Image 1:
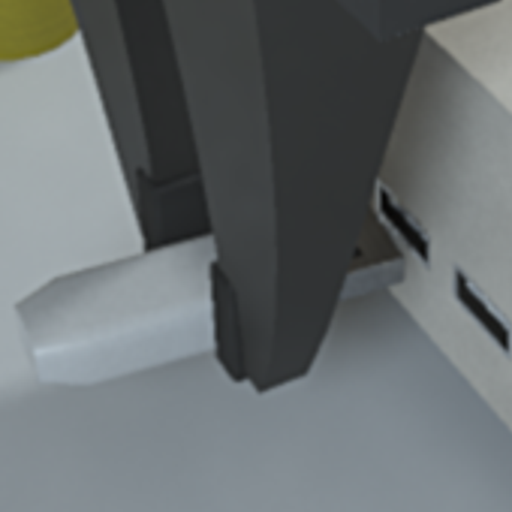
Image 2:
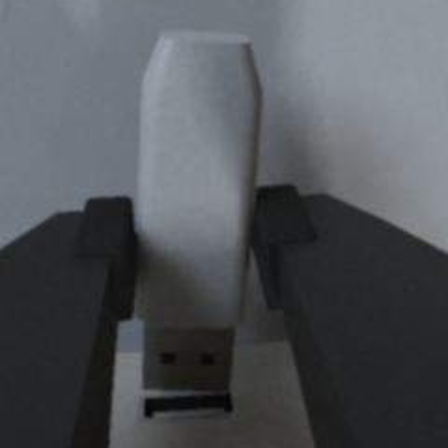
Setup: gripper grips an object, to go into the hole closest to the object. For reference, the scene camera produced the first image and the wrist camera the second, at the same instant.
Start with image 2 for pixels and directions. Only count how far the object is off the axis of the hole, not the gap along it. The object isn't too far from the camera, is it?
Yes, it is.
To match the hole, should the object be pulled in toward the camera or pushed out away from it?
Pulled in
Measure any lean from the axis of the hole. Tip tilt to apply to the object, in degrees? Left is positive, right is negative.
-7°
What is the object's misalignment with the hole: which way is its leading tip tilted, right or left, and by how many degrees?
Left, 7 degrees
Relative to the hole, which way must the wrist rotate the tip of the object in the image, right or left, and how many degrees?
Right, 7 degrees
